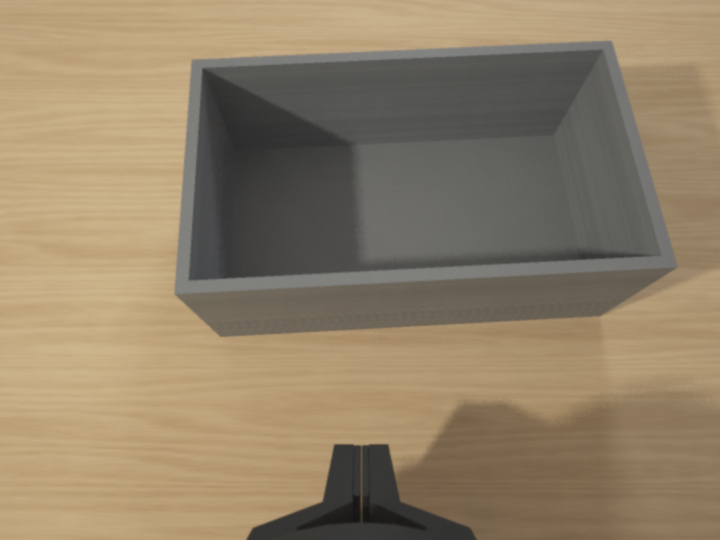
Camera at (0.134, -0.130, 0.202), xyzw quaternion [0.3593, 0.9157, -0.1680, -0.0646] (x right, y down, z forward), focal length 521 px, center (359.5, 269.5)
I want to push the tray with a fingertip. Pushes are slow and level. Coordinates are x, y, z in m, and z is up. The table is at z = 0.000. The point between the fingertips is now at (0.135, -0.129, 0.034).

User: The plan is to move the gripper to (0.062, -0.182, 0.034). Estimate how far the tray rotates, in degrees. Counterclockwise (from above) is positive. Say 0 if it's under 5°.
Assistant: 0

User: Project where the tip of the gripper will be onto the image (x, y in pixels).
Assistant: (410, 209)

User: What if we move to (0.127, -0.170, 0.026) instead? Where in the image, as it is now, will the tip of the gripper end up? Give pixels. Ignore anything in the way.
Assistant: (297, 359)
